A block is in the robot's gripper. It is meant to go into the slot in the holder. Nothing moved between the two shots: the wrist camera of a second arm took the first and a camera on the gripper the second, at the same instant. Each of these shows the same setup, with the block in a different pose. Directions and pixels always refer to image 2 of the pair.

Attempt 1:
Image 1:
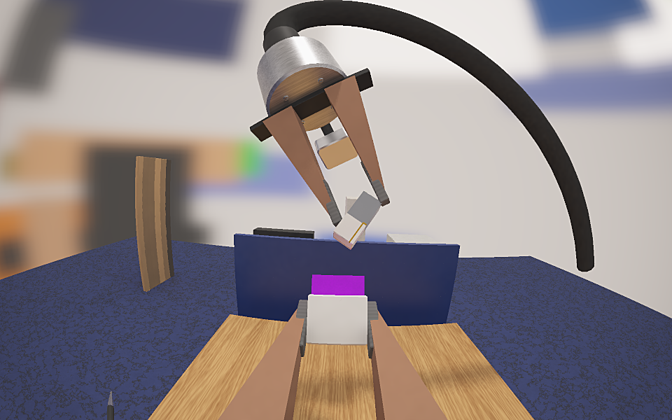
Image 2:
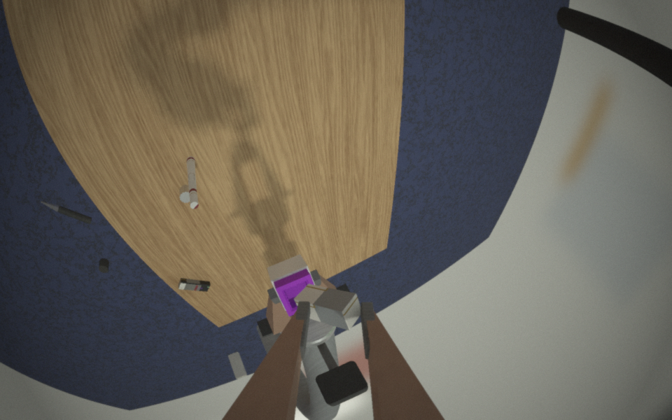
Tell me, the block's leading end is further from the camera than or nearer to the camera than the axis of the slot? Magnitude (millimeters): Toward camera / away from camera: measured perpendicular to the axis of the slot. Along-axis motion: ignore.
13.7 mm nearer
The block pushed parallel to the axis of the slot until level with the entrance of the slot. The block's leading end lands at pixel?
(295, 280)
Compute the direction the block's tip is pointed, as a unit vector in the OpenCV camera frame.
[-0.80, 0.02, 0.60]

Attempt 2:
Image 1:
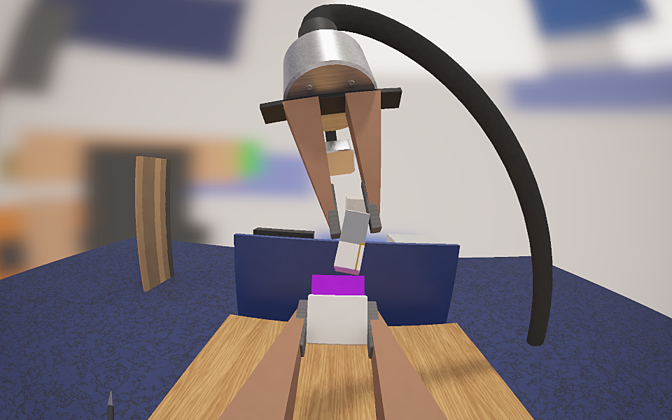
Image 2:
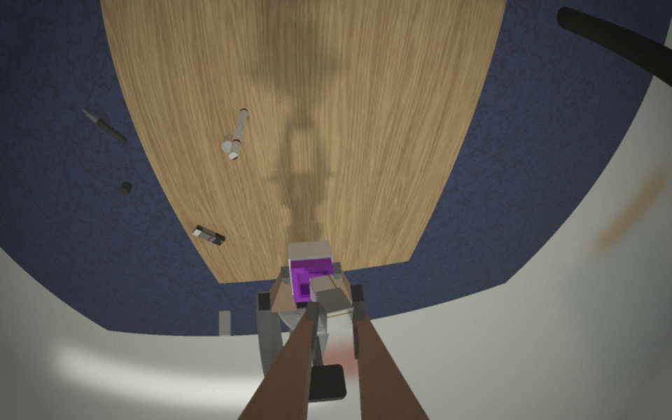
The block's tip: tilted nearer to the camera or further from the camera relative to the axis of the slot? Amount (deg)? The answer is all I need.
1.4° nearer
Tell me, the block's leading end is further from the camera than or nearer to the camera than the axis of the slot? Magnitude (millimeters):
2.1 mm nearer
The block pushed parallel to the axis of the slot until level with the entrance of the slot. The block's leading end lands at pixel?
(320, 281)
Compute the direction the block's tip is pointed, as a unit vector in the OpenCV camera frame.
[-0.34, -0.30, 0.89]
